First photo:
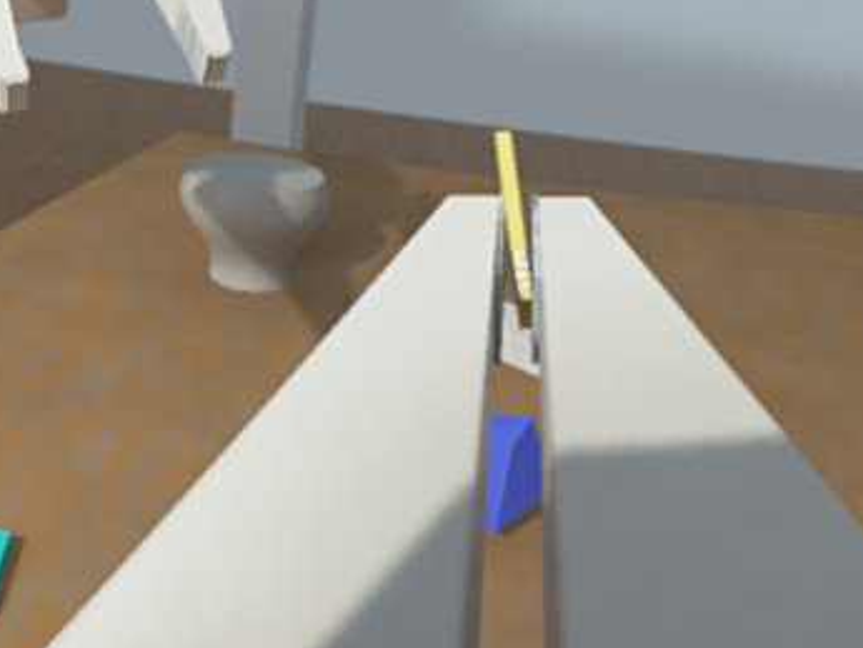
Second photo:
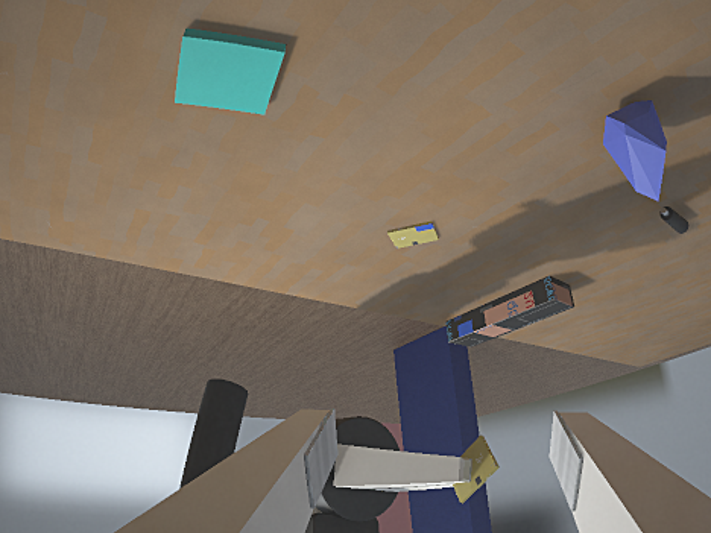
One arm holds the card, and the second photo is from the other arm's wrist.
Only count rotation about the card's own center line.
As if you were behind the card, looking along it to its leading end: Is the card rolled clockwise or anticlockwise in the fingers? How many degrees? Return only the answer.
Anticlockwise, 8 degrees
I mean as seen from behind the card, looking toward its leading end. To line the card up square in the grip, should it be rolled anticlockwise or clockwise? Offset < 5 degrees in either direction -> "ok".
Clockwise
